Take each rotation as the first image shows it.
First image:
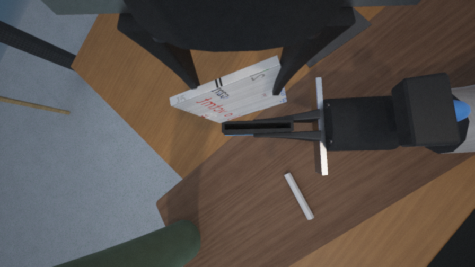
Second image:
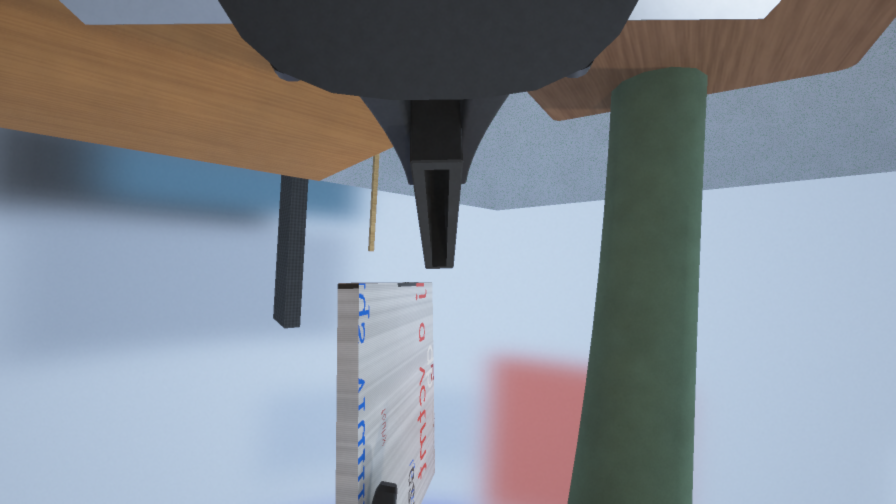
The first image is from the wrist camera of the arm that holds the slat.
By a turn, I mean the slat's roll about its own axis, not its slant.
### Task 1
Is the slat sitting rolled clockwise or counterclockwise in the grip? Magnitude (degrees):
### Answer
Counterclockwise, 13.0°
